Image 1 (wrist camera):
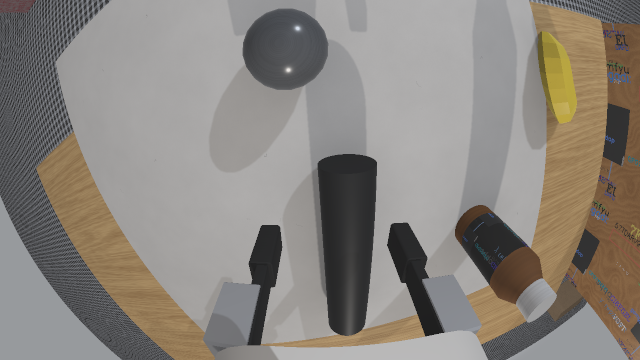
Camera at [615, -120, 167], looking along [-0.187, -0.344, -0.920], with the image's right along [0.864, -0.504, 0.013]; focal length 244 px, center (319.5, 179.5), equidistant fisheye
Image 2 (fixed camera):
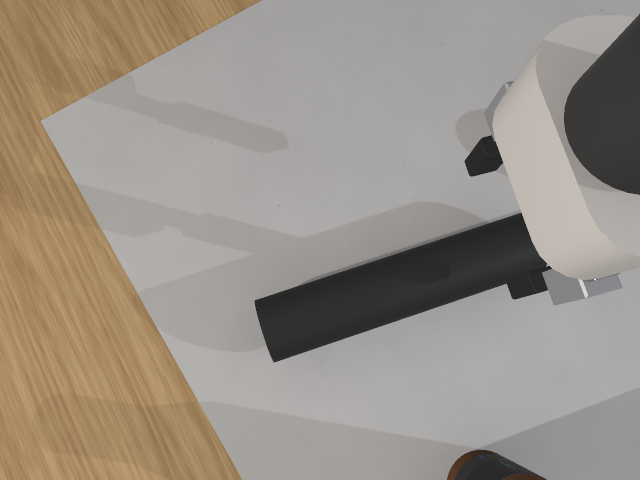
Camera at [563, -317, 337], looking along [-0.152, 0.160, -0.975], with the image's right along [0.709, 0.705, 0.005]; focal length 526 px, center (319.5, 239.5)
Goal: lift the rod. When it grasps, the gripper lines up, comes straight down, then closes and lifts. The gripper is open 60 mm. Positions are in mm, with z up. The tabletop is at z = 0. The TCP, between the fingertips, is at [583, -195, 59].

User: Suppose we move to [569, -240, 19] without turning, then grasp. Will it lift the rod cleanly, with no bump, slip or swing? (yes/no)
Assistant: yes

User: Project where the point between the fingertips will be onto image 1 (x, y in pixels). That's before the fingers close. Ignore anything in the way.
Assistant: [343, 254]

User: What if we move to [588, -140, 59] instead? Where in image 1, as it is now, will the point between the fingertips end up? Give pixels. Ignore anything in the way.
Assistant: [288, 149]

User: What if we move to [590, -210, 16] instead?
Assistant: [350, 212]
